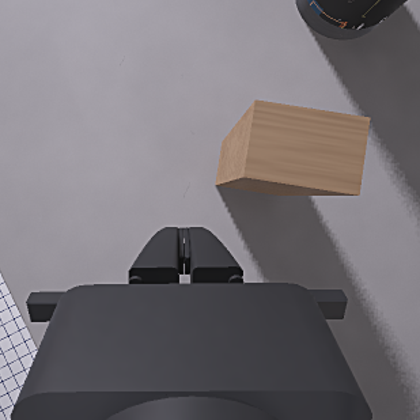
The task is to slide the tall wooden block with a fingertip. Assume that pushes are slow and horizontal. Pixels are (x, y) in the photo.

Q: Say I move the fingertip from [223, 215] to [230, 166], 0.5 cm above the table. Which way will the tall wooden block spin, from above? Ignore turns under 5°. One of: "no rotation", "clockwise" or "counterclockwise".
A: clockwise
